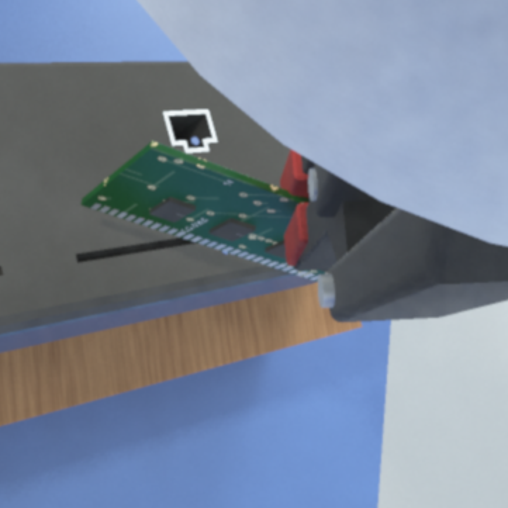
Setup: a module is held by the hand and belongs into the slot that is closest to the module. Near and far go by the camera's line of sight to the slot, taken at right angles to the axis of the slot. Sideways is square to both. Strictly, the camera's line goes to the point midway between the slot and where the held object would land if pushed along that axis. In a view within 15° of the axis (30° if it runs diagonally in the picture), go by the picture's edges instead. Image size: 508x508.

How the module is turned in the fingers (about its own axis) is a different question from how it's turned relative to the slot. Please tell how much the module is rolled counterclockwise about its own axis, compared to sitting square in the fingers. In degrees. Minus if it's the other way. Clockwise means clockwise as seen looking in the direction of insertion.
-13
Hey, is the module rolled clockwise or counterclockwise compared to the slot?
clockwise
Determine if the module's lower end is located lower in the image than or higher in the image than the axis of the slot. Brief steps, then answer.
Leading end at (240, 253), slot at (220, 235)
Gap along the axis ≈ 11.0 mm
Pushed straight in, it lands at (214, 265)
Its miss has a component of 25.0 px down in the image
Scale that way ≈ 4.14 px/mm
Offset = 25.0 / 4.14 = 6.0 mm
Answer: lower
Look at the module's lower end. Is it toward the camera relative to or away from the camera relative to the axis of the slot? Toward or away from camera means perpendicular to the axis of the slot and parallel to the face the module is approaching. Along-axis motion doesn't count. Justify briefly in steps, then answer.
Leading end at (240, 253), slot at (220, 235)
Gap along the axis ≈ 11.0 mm
Pushed straight in, it lands at (214, 265)
Its miss has a component of 18.9 px toward the camera
Scale that way ≈ 3.28 px/mm
Offset = 18.9 / 3.28 = 5.8 mm
Answer: toward
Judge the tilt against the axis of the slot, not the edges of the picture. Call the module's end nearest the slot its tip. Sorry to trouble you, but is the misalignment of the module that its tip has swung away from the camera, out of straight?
Yes
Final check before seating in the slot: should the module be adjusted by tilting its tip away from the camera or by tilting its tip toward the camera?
It should be adjusted by tilting its tip 6° toward the camera.
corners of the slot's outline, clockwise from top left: (80, 253), (331, 213), (334, 220), (82, 262)
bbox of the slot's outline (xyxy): [80, 213, 334, 262]
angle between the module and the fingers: 27°
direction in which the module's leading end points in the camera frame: [-0.45, 0.24, 0.86]
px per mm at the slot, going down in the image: 4.1
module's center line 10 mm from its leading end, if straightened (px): (267, 242)
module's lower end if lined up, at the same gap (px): (247, 222)
